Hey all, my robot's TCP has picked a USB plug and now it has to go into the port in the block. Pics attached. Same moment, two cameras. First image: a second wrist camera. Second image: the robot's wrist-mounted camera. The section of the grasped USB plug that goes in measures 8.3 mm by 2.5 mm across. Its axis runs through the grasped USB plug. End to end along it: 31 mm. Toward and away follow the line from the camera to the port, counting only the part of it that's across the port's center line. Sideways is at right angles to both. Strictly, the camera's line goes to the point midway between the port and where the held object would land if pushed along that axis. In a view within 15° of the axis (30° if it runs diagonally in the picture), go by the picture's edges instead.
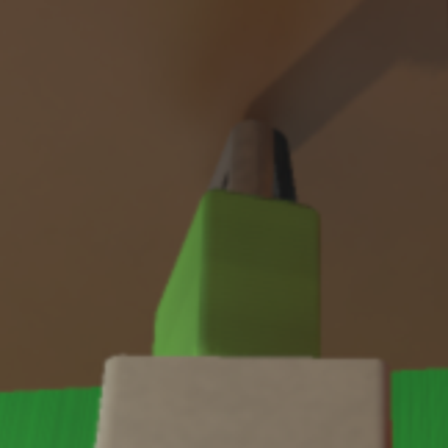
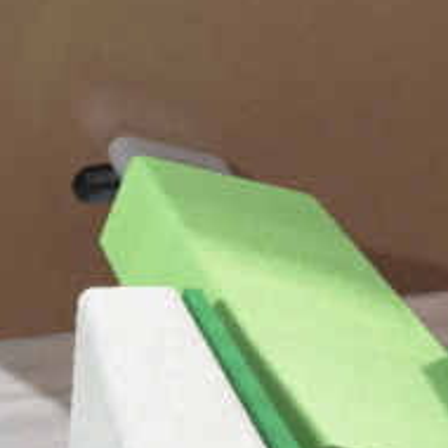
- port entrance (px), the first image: (267, 175)
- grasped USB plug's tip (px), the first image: (239, 162)
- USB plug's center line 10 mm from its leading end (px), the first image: (235, 301)
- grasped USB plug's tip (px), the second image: (165, 160)
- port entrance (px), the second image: (137, 179)
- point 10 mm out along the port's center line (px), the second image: (188, 263)
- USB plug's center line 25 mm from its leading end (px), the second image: (342, 423)
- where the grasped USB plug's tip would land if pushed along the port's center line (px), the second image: (163, 156)
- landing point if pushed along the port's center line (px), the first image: (239, 156)
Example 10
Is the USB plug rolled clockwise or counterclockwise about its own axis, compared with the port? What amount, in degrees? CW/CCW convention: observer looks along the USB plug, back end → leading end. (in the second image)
clockwise, 22°
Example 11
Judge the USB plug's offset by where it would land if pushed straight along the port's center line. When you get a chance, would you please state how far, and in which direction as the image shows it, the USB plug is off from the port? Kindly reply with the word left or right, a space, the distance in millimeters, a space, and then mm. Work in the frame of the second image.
right 2 mm
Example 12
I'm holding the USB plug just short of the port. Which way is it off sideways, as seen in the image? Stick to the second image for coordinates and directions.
Right.
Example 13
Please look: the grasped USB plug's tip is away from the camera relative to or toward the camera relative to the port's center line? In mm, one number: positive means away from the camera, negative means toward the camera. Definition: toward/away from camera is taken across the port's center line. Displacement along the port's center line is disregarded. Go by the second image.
-1
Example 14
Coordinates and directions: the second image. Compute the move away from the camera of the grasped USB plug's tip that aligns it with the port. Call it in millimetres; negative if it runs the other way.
1
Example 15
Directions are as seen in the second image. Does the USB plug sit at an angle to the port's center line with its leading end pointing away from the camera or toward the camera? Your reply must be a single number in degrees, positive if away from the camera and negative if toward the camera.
-1
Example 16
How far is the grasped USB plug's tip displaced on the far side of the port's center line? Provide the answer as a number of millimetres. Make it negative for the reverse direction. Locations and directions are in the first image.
-2
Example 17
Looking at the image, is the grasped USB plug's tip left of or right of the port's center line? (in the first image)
left
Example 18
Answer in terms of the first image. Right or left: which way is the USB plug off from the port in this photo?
It's off to the left.
